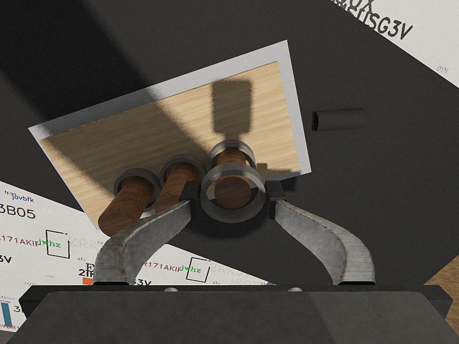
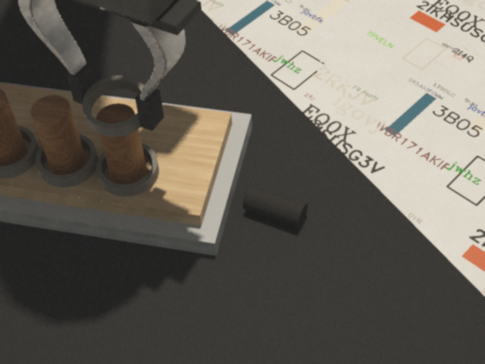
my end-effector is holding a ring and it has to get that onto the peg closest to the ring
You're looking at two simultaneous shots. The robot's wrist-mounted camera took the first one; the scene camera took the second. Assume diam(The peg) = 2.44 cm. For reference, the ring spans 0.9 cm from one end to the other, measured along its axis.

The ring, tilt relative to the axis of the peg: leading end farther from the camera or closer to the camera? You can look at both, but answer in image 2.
Farther
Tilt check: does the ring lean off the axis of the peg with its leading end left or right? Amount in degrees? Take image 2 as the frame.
Right, 2.6°
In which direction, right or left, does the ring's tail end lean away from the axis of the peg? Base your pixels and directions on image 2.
Left
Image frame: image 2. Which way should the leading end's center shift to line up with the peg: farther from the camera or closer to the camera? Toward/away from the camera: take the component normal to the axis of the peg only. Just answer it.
Closer
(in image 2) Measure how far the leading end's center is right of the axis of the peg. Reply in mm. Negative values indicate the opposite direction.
3
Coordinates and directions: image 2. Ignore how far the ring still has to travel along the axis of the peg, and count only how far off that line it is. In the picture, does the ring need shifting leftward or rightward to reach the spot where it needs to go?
It needs shifting leftward.
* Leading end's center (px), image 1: [232, 189]
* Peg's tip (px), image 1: [232, 193]
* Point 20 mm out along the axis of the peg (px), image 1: [233, 210]
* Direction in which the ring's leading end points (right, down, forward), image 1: [-0.04, -0.51, 0.86]
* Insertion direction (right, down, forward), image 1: [-0.01, -0.42, 0.91]
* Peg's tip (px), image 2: [115, 117]
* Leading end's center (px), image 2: [118, 110]
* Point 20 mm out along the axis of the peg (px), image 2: [110, 94]
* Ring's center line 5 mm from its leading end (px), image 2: [116, 105]
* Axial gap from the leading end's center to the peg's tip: 2 mm
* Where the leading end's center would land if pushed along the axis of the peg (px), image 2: [118, 113]
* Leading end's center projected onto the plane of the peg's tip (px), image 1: [232, 187]
